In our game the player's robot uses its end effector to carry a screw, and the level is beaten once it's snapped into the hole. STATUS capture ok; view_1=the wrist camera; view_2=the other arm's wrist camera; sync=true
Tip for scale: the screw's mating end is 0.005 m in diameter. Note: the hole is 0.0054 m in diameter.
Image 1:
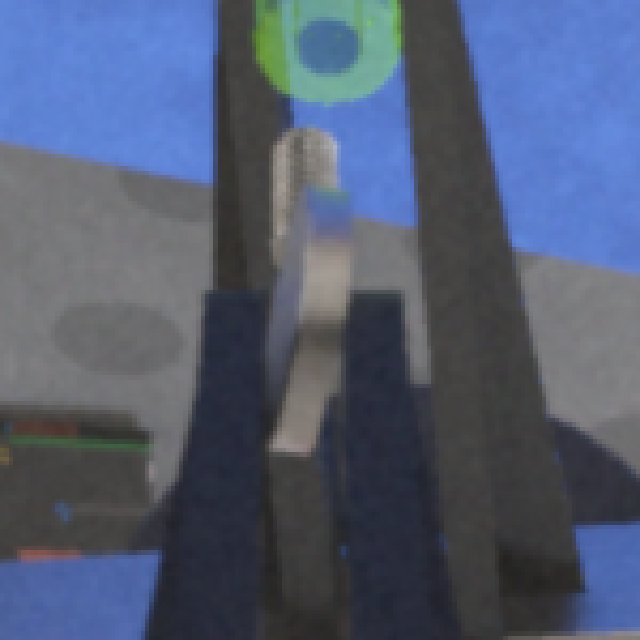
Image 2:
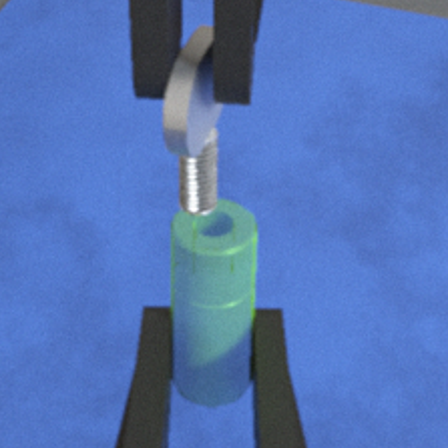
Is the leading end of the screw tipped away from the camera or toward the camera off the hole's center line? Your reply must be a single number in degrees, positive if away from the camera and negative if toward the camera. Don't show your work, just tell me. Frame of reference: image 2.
0

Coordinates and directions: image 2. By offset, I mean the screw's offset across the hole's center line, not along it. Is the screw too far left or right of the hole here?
left

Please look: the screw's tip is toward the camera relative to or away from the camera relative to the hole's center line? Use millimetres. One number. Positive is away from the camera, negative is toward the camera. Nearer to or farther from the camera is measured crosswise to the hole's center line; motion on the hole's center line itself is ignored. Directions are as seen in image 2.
-4.5
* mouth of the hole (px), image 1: (327, 47)
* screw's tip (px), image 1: (305, 150)
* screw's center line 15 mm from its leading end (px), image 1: (305, 295)
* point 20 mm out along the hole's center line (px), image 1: (330, 227)
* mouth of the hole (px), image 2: (213, 223)
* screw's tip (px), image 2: (197, 204)
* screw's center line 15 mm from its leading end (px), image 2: (198, 103)
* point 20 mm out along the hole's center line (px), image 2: (215, 95)
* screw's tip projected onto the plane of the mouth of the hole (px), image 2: (197, 245)
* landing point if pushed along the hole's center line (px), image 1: (305, 94)
